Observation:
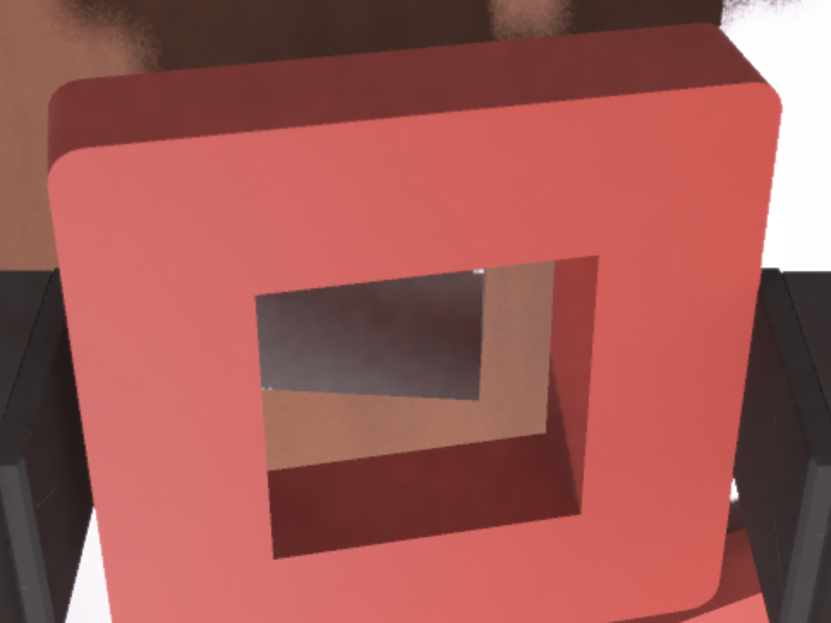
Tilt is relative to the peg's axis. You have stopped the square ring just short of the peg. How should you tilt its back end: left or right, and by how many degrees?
Left, 15°
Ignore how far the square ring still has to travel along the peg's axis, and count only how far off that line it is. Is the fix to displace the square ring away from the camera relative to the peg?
Yes
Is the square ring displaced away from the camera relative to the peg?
No
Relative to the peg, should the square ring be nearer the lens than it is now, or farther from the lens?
Farther
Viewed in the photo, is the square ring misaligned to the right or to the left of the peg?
Right
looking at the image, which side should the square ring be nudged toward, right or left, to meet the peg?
left
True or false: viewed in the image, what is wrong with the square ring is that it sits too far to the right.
True
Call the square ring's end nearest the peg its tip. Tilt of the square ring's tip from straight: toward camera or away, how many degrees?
Away, 6°
